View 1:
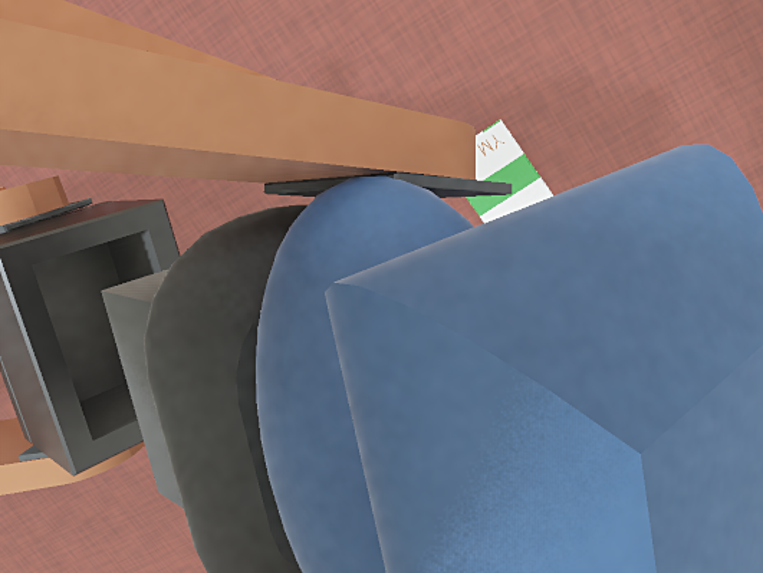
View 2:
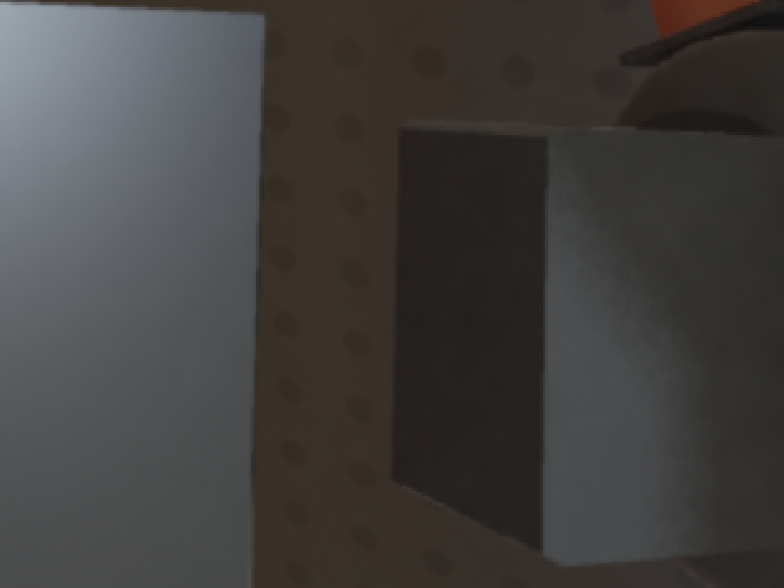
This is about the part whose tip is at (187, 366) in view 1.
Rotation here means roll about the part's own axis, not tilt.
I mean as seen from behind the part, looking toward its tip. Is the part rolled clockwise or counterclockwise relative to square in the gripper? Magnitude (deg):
16° counterclockwise
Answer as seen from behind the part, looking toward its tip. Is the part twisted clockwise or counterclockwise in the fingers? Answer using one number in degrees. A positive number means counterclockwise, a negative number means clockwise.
16
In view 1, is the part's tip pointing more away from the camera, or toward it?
Away
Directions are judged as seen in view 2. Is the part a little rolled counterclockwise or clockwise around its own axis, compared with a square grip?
Clockwise
